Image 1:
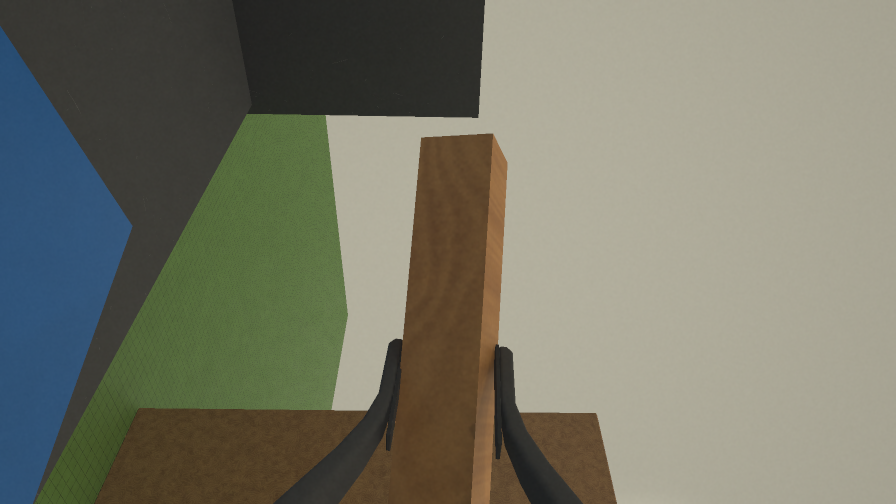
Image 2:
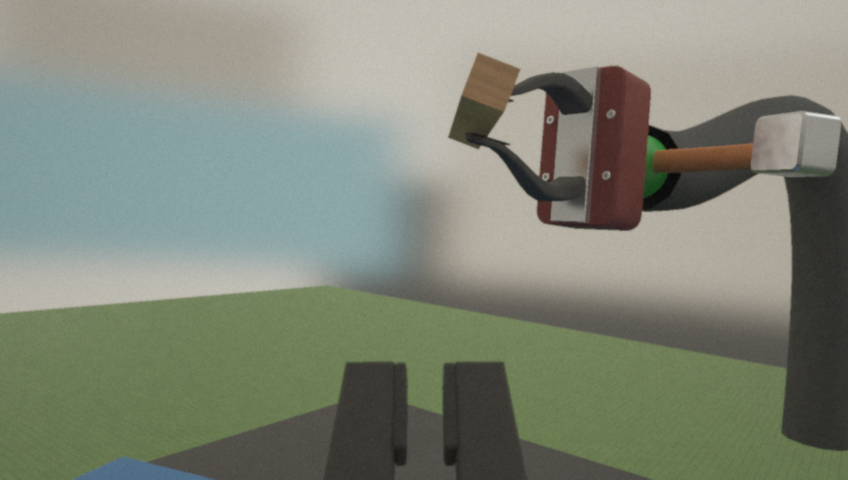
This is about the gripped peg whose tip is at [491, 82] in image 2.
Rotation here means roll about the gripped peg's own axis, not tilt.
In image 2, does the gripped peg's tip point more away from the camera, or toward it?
Toward
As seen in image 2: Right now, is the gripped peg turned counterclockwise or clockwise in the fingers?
Clockwise
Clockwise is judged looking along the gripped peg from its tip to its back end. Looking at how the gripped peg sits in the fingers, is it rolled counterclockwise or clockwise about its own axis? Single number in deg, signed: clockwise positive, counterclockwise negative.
+16
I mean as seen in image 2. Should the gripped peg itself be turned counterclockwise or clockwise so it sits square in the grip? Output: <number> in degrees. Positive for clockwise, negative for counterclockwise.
-16
